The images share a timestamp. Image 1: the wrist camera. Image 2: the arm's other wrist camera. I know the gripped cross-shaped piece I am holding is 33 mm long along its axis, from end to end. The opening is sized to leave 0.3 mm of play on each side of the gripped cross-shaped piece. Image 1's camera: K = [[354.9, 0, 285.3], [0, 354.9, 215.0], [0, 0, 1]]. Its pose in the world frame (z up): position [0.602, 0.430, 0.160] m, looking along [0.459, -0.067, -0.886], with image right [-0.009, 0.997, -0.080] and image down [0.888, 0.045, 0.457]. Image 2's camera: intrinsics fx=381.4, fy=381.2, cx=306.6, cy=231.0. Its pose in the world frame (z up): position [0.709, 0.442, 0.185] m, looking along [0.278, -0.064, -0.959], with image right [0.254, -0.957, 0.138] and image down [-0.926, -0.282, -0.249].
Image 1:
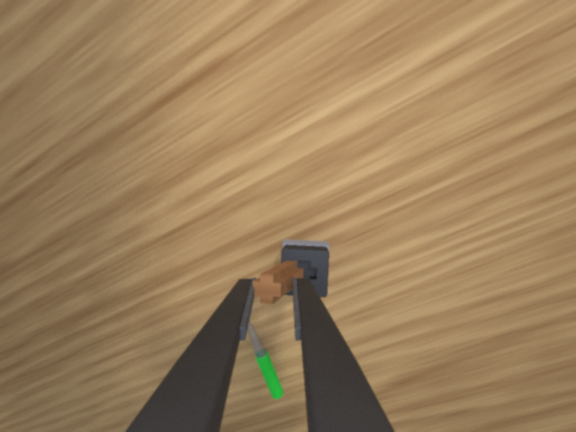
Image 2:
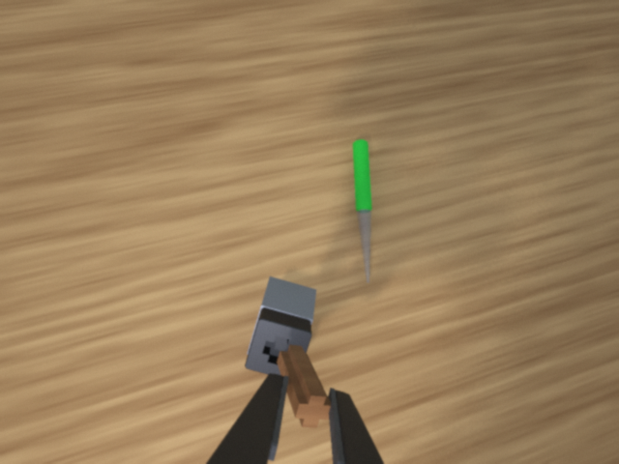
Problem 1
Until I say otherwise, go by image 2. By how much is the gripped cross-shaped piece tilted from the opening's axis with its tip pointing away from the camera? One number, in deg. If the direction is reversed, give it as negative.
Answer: -3
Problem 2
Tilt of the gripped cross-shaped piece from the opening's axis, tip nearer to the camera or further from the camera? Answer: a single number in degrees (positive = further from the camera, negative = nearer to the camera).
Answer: -3
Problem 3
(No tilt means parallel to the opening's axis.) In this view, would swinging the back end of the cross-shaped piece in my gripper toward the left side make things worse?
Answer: No
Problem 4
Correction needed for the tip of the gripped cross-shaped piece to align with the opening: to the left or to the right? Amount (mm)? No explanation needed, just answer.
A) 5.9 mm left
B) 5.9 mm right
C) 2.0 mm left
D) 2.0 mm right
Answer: A
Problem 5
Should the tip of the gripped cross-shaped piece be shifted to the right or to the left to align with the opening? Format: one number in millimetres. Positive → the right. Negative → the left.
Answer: -5.9
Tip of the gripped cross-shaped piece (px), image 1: [291, 272]
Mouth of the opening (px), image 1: [304, 272]
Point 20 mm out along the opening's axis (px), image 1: [303, 282]
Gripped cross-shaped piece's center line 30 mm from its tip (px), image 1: [269, 287]
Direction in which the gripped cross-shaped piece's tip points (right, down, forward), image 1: [0.31, -0.04, 0.95]
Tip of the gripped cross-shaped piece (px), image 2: [292, 358]
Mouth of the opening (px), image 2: [278, 350]
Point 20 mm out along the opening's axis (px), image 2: [275, 376]
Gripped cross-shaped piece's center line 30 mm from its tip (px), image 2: [311, 406]
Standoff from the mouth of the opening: 2.5 mm
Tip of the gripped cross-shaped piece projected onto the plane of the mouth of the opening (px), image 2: [292, 355]
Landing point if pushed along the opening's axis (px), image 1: [291, 271]
